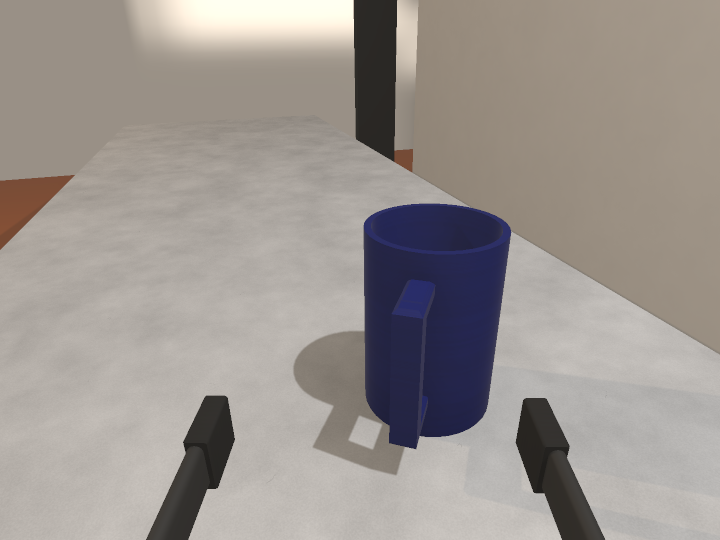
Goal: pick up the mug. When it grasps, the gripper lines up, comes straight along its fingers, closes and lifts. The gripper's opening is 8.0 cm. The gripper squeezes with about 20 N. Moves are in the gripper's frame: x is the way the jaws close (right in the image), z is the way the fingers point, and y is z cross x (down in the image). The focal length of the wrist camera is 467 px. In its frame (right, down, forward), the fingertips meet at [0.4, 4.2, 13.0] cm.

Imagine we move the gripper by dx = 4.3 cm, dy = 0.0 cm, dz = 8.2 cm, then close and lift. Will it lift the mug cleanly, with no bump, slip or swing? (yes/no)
yes

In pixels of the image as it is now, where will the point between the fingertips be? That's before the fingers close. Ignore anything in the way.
[473, 282]
